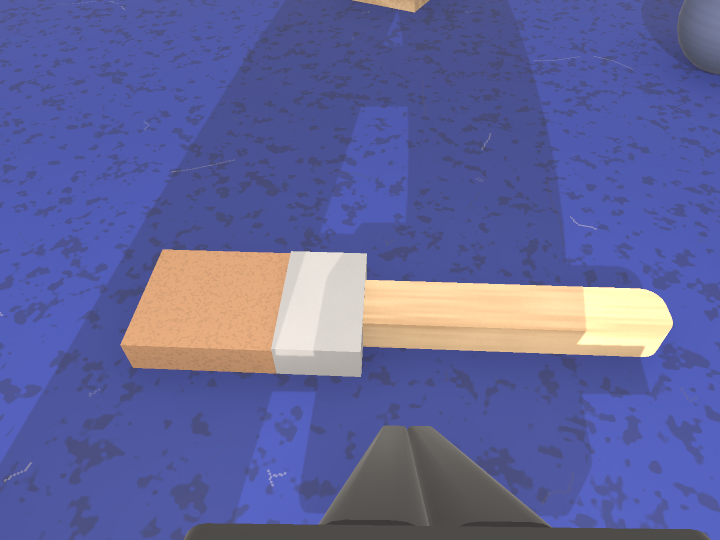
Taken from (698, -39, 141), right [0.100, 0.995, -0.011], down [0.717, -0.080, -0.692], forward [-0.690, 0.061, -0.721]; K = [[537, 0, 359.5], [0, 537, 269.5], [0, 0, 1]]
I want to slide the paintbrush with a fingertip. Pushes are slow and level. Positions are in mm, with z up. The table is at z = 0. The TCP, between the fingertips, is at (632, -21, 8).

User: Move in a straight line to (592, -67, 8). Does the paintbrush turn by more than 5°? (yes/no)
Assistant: yes

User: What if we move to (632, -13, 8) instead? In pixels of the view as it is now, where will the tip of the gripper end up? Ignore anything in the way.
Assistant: (437, 429)
